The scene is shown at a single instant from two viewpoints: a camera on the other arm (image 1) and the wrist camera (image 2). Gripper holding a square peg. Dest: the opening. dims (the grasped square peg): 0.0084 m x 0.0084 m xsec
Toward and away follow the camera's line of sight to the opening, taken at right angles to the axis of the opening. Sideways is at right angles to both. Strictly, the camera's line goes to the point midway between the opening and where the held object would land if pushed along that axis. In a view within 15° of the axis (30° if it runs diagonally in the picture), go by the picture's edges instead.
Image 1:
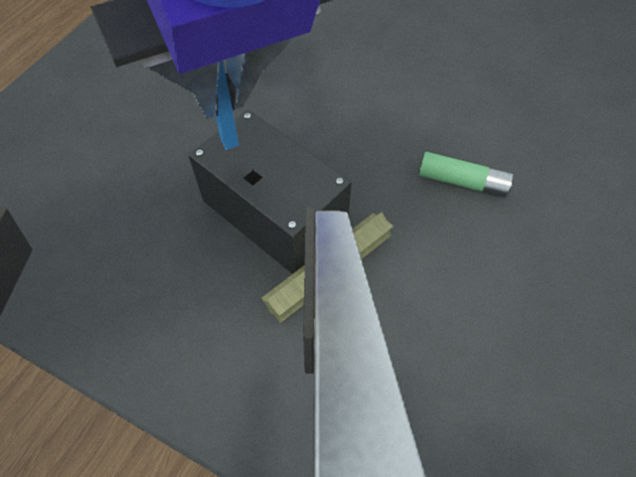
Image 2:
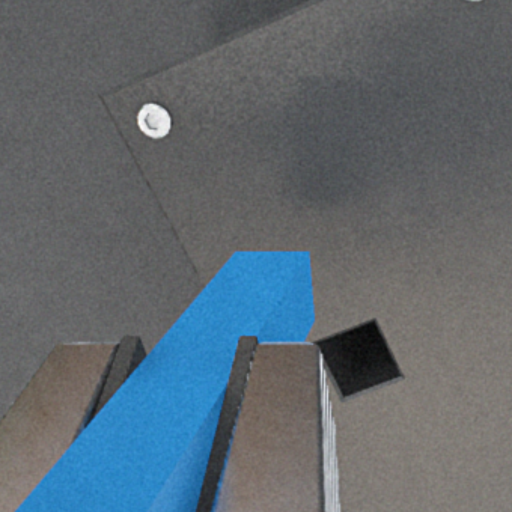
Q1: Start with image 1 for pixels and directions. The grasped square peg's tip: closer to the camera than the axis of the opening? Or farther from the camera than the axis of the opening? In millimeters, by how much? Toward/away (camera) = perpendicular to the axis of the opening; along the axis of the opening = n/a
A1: Farther, 14.9 mm
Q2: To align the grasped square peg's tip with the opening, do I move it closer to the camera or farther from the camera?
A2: Closer
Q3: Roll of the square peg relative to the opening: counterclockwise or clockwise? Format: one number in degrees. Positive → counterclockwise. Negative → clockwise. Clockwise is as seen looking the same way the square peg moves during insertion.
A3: -22
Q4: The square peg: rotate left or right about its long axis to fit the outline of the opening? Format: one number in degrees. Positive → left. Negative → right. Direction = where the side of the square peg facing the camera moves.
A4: -22
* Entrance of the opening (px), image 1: [252, 177]
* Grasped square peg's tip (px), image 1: [230, 142]
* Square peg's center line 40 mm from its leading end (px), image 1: [219, 94]
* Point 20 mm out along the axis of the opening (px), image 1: [249, 156]
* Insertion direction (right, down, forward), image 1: [0.00, 0.51, 0.86]
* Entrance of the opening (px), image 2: [358, 361]
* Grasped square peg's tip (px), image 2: [276, 286]
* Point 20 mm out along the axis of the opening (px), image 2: [336, 423]
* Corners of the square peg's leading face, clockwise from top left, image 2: [236, 251], [309, 251], [314, 320], [243, 320]
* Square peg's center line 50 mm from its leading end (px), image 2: [133, 503]
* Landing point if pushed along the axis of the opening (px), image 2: [304, 243]
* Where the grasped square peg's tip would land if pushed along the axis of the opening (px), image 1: [233, 161]
